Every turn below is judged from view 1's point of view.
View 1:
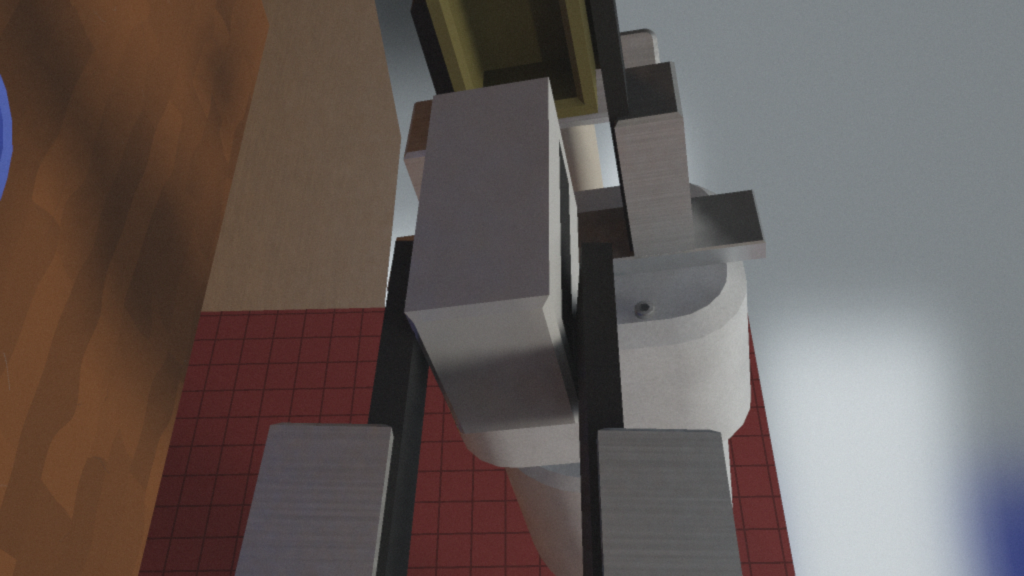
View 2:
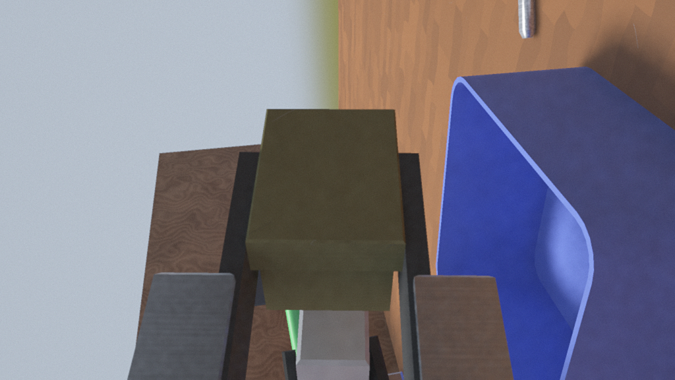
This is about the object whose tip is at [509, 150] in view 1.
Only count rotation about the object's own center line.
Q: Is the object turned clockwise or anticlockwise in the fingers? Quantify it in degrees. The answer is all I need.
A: 12 degrees anticlockwise
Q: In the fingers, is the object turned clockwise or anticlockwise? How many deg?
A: 12 degrees anticlockwise
